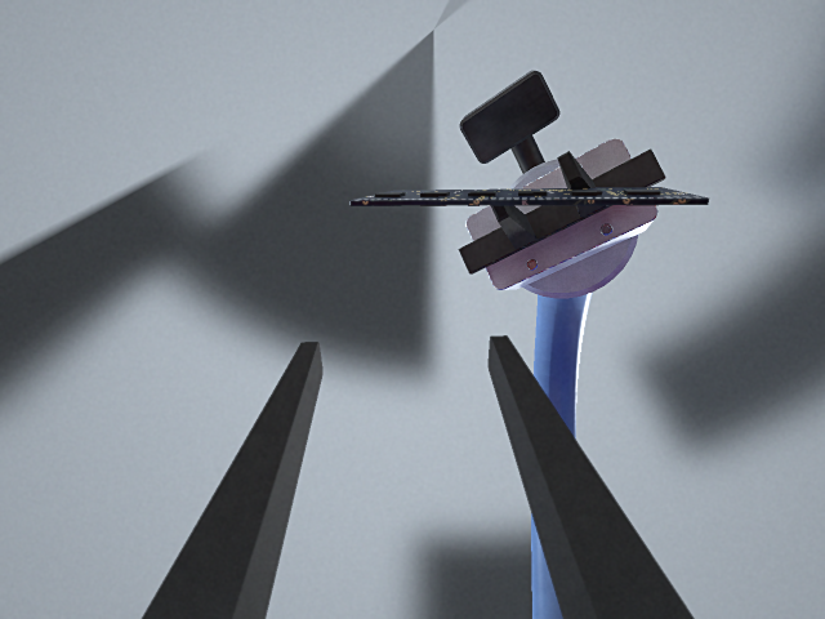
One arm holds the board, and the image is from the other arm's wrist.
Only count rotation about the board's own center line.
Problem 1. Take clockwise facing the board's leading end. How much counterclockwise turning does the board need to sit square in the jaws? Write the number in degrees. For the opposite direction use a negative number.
+29

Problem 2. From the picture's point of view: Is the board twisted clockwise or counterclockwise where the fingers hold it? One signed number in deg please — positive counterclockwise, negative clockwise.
-29

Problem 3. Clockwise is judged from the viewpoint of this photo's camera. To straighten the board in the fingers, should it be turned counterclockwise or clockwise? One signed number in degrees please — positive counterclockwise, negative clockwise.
+29
